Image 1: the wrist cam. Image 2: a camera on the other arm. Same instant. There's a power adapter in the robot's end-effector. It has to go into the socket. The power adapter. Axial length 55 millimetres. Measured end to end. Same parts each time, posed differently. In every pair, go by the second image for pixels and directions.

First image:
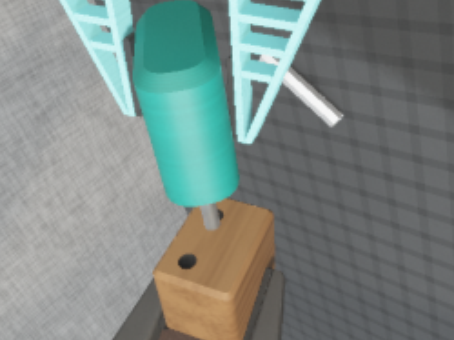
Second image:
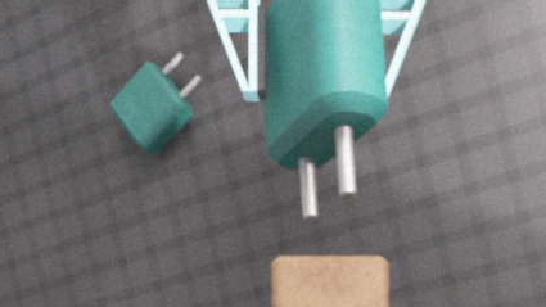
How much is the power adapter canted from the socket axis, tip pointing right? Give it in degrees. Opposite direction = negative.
4
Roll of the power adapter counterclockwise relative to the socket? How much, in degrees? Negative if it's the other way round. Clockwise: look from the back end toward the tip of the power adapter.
30
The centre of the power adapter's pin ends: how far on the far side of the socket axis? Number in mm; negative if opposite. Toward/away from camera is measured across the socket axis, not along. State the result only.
2
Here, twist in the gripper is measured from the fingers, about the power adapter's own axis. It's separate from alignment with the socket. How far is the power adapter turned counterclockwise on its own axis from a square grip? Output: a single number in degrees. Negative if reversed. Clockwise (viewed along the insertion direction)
30

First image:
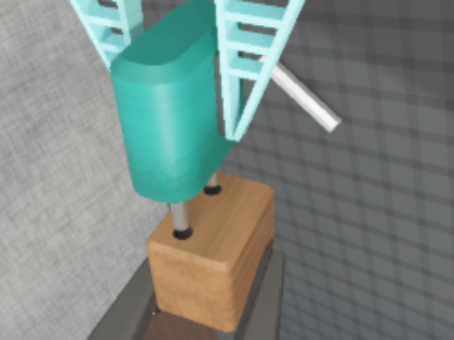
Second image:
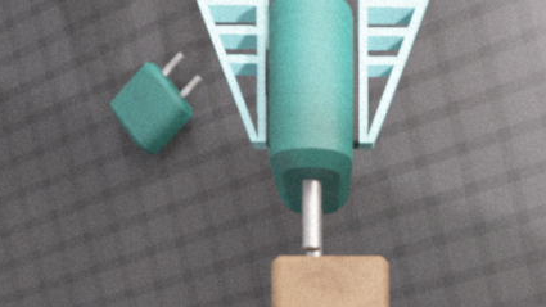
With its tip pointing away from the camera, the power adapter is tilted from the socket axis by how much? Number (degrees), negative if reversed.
0
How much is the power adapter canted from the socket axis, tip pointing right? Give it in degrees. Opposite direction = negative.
0
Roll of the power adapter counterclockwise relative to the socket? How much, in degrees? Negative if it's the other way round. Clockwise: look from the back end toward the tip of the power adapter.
0
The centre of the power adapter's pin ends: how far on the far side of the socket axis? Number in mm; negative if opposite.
0
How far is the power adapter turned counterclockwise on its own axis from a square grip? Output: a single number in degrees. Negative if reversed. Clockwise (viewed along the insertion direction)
0

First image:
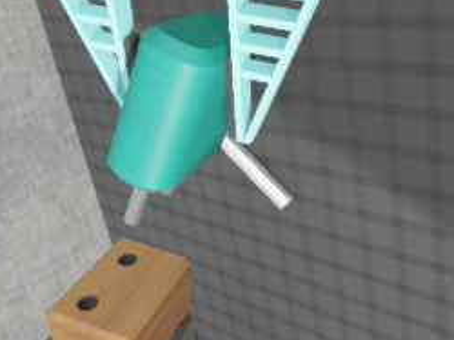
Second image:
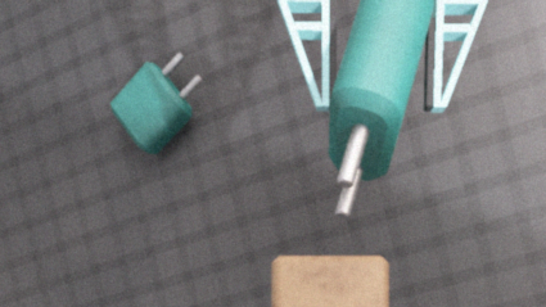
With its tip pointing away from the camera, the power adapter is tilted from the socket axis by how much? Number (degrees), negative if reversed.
-7
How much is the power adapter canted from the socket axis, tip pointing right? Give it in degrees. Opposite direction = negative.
-16
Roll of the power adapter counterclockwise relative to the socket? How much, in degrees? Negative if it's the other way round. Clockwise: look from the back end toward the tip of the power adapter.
0
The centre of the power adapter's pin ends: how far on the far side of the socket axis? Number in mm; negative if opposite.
12
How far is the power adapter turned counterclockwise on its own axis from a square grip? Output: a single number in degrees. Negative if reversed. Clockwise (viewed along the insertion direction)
1

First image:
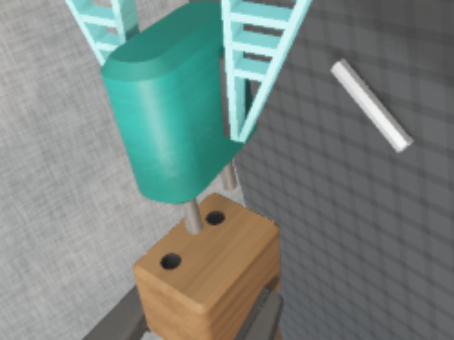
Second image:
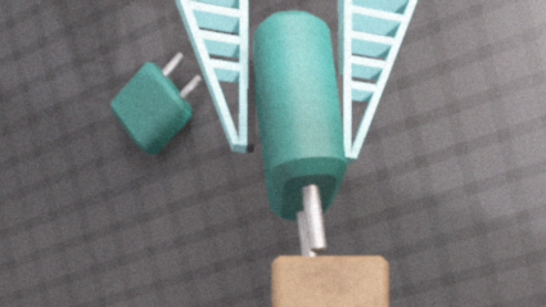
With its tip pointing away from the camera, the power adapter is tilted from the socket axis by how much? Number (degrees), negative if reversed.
-1
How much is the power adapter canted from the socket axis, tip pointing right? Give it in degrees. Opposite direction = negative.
7
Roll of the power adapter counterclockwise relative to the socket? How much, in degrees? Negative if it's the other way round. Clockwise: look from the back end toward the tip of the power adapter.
8
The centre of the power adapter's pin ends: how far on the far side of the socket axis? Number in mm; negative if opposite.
9
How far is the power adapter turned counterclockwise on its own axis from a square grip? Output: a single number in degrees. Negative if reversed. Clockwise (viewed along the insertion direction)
-6

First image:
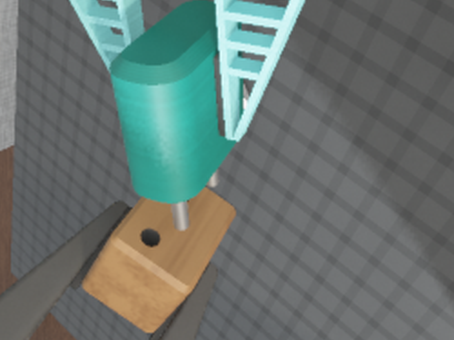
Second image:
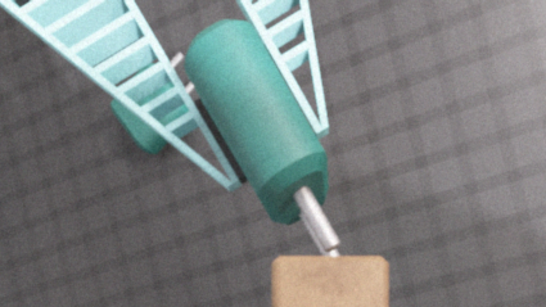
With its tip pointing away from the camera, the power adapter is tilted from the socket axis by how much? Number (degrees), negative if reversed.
2
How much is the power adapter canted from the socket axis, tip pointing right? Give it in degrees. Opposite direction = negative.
30
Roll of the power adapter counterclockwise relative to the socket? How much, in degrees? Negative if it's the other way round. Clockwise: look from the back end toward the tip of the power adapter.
-1
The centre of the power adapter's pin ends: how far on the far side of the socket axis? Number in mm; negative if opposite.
6
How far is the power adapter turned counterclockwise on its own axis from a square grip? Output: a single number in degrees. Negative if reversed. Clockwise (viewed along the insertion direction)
0
